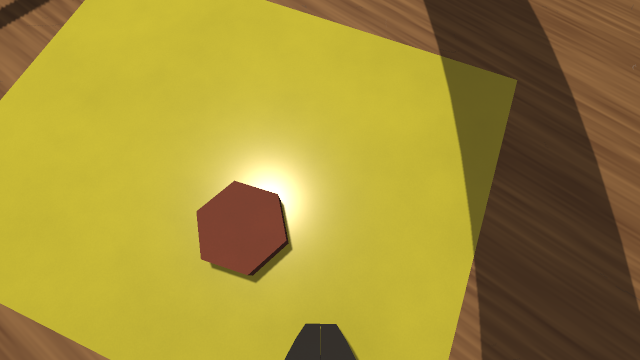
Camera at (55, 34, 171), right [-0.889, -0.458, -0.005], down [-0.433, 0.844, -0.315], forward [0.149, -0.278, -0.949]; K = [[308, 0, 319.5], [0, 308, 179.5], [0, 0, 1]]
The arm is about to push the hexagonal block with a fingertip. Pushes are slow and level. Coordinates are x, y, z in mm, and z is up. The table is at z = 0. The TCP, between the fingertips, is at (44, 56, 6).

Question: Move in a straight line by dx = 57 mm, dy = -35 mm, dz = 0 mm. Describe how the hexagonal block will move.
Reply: It slides, and turns counterclockwise by about 25° (seen from above).

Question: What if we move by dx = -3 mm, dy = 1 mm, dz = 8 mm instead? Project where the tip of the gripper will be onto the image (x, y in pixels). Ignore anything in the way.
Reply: (325, 342)

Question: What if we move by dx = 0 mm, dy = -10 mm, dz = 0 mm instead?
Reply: (330, 313)
